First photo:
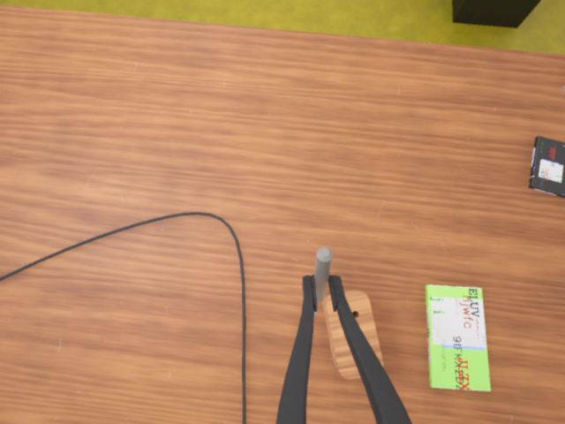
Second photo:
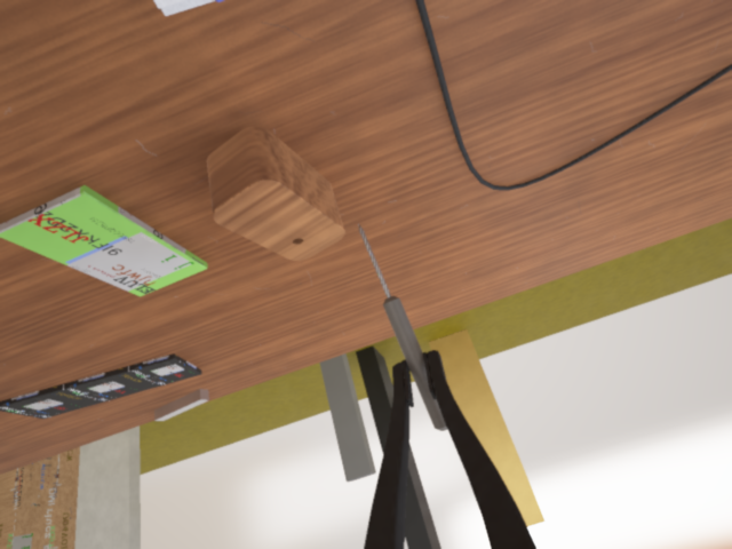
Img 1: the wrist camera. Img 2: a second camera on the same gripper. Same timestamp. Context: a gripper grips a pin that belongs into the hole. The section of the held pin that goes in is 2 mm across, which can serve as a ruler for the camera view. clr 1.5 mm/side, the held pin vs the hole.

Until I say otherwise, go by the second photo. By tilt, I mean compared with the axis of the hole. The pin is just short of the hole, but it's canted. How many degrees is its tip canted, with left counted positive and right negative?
+7°

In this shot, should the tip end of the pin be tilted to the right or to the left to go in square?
It should be tilted to the right.

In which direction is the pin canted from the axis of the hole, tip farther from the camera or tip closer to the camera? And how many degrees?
Closer, 20 deg

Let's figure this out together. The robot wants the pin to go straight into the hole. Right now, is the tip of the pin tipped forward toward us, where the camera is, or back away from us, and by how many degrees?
Forward toward us, 20 degrees.

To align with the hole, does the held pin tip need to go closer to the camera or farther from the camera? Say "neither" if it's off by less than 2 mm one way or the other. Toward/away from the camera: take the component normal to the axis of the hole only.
Farther

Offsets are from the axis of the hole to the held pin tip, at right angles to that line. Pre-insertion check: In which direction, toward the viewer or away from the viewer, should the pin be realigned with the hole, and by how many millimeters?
Away from the viewer, 8.8 mm
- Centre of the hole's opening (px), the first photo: [355, 314]
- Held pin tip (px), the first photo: [315, 314]
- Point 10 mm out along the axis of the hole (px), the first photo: [358, 315]
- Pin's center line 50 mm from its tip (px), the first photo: [319, 289]
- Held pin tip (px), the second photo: [358, 223]
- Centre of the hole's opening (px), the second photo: [298, 241]
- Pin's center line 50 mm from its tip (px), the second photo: [401, 325]
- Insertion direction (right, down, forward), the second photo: [-0.27, -0.85, 0.45]
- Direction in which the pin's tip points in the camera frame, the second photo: [-0.39, -0.92, 0.10]
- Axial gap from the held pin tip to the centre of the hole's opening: 4.8 mm
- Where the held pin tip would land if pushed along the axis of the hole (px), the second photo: [355, 215]
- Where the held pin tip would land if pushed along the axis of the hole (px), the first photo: [315, 314]
